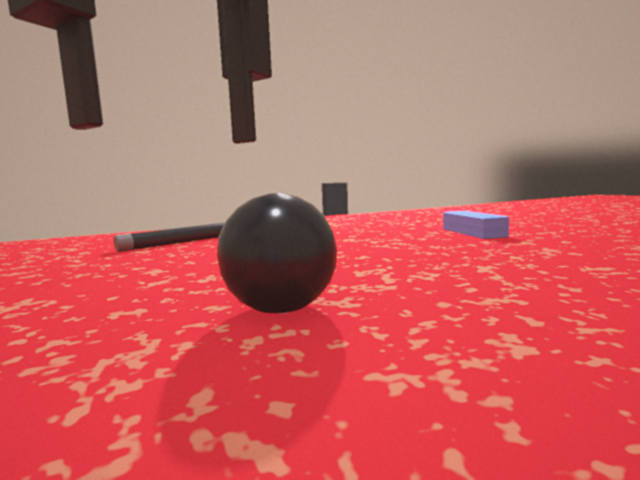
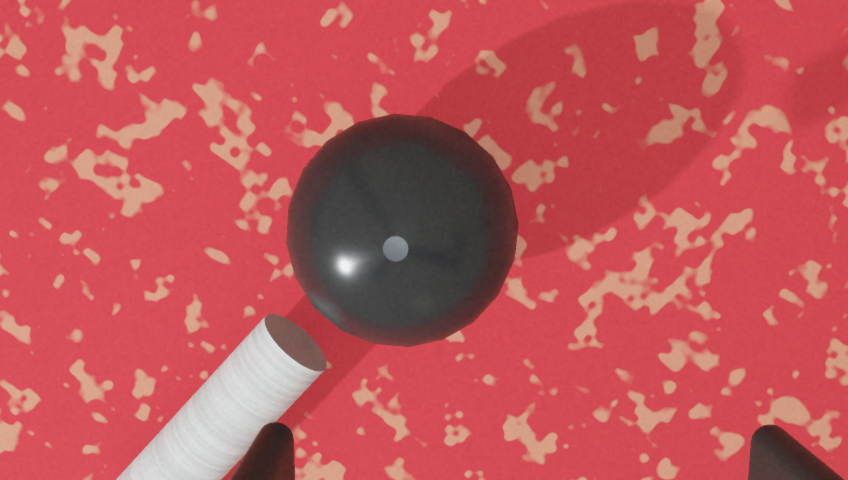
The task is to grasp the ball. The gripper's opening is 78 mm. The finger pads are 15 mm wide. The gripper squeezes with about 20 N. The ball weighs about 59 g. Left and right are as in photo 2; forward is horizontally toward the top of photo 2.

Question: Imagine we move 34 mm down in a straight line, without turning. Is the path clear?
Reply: Yes.
